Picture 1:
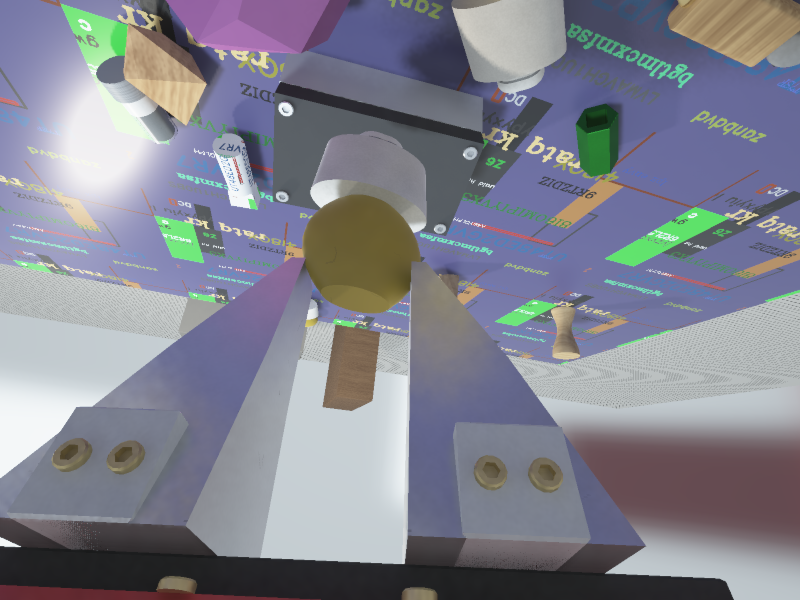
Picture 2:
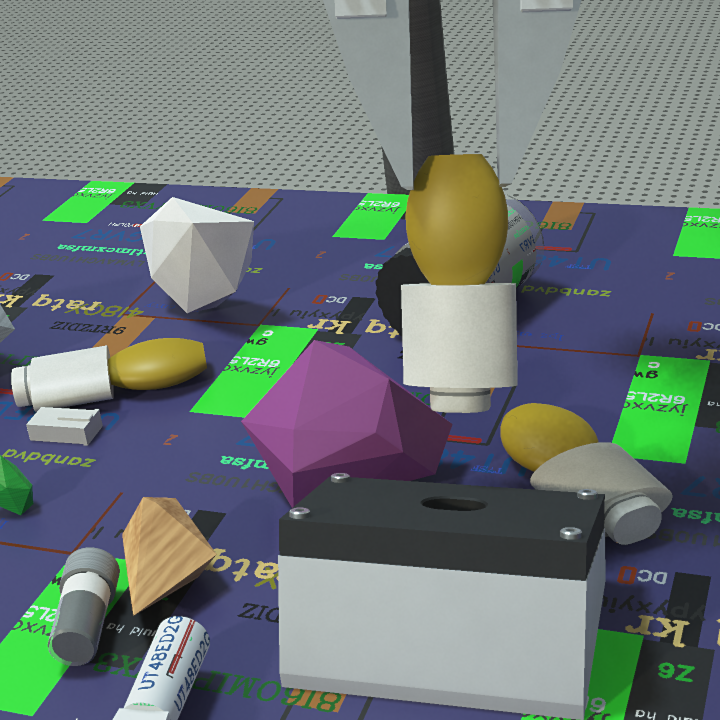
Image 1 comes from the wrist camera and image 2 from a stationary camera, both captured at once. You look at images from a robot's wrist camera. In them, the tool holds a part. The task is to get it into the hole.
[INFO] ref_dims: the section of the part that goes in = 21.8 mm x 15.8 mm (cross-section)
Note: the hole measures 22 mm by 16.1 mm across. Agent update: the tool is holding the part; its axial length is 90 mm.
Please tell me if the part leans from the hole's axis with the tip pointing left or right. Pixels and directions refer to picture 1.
right

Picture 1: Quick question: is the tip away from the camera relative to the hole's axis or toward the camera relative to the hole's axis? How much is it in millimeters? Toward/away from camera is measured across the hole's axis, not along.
toward, 24.6 mm

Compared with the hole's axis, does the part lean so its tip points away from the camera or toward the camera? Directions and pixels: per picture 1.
away

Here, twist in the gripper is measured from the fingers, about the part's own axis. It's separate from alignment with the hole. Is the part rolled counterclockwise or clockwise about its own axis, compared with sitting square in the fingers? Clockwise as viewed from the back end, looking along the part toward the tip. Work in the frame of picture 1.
clockwise

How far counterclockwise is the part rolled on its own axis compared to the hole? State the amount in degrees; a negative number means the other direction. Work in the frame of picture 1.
-4

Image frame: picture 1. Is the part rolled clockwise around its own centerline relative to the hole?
yes
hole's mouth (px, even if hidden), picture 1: [376, 167]
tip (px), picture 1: [378, 150]
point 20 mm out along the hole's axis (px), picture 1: [375, 189]
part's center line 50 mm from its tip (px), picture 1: [368, 216]
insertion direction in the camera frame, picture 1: [0.01, -0.74, 0.67]
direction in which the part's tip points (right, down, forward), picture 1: [0.03, -0.71, 0.71]
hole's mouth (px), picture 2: [454, 503]
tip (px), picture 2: [460, 409]
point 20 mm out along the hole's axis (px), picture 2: [454, 446]
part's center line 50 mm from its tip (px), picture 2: [457, 269]
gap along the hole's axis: 28.0 mm
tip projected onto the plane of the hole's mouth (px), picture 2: [459, 485]
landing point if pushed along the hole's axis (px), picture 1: [381, 120]

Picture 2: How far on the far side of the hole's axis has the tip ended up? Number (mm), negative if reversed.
24.5

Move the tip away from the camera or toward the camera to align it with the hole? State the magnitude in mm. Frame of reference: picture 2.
toward, 24.5 mm

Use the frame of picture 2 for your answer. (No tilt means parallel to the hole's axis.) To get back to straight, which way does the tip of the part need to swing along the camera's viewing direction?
Away from the camera

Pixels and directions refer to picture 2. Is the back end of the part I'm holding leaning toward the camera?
No.

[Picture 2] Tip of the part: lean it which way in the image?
Left
